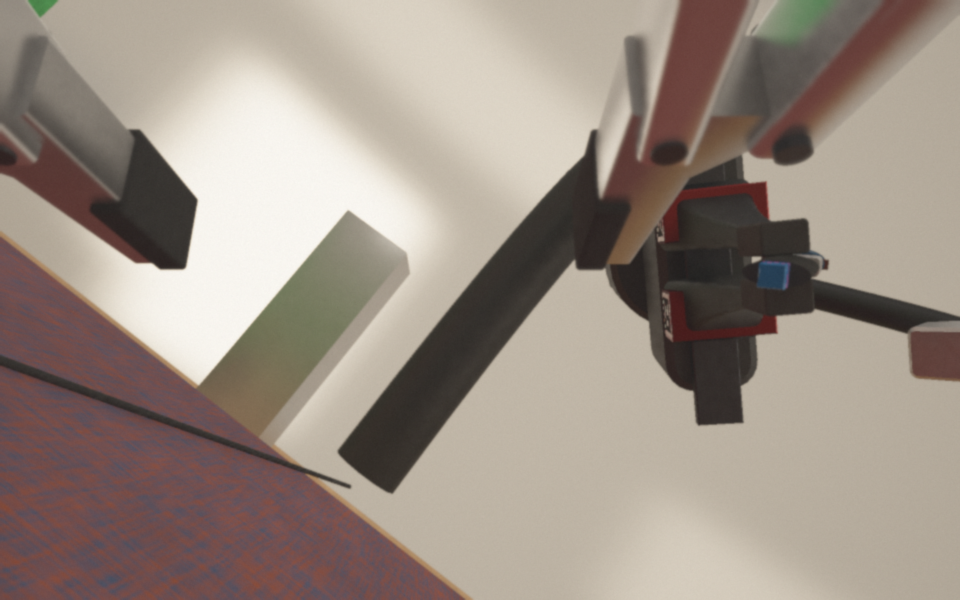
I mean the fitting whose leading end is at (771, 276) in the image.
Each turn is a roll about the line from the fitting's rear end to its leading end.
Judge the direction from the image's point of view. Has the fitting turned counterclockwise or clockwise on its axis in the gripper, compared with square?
clockwise
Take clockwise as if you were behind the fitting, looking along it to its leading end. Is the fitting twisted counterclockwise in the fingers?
yes
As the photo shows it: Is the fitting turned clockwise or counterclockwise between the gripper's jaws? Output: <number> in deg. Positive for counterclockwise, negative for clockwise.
-9
